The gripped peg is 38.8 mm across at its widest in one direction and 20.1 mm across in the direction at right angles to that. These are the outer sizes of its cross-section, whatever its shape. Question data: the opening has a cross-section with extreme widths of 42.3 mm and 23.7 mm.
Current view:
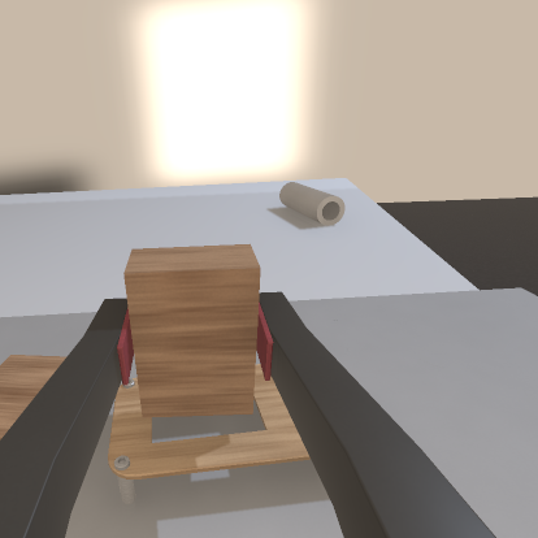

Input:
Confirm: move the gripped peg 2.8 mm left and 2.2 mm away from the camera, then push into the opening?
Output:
No. That move goes the wrong way. Swing the gripped peg's tail end 3° away from the camera, pivoting on its lower end. Turn it 5° counterclockwise, as seen from its tail end. Move the gripped peg 2.8 mm right and 2.2 mm away from the camera. Then guide it straight in.
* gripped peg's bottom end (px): (196, 396)
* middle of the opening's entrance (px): (205, 414)
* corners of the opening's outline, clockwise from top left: (151, 401), (252, 390), (267, 430), (151, 443)
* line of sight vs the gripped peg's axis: 49°
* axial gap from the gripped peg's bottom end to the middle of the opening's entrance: 10.8 mm
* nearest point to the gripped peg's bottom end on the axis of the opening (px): (203, 392)
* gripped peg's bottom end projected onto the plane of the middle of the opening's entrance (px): (198, 419)
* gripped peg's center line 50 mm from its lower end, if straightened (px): (187, 270)
